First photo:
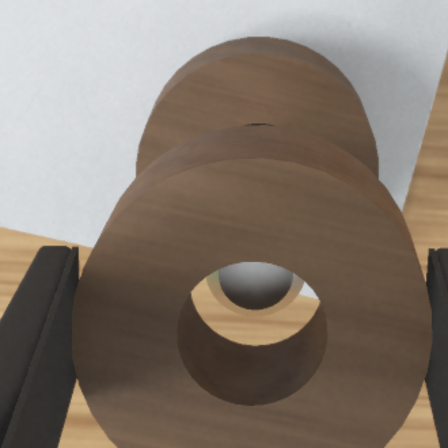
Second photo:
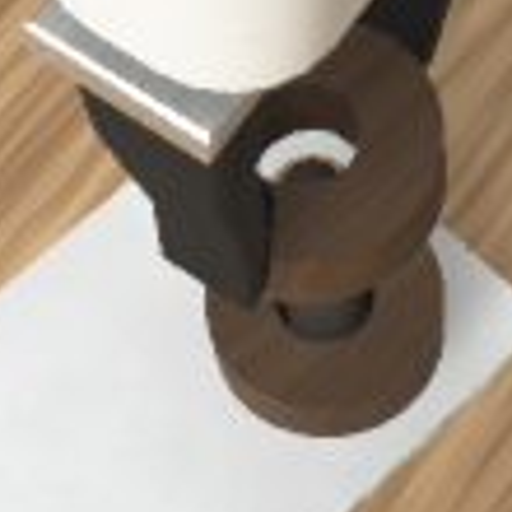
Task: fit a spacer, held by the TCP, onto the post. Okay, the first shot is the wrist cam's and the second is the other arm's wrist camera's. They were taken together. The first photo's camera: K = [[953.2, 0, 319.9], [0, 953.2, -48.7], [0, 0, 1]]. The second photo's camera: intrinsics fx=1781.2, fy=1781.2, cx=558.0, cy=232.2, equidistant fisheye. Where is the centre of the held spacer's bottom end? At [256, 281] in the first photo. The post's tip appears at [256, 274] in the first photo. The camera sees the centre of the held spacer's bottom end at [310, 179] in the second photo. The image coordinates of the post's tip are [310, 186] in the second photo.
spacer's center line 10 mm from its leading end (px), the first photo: [253, 316]
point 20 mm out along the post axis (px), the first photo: [254, 353]
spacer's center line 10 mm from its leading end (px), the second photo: [304, 148]
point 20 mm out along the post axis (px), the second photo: [303, 120]
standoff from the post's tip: 1.9 mm
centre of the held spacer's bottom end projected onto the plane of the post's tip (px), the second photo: [311, 185]
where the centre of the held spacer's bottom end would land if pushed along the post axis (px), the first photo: [257, 274]

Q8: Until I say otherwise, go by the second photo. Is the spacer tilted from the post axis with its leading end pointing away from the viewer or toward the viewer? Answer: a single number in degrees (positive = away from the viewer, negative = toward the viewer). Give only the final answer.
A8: 0.4

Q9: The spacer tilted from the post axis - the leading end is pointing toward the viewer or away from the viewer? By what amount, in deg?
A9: away, 0.4 degrees

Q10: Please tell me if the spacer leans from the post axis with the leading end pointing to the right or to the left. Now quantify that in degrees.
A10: right, 2.2 degrees

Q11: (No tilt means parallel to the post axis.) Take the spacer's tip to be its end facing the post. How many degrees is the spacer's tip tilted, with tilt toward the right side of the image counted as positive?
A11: 2.2°
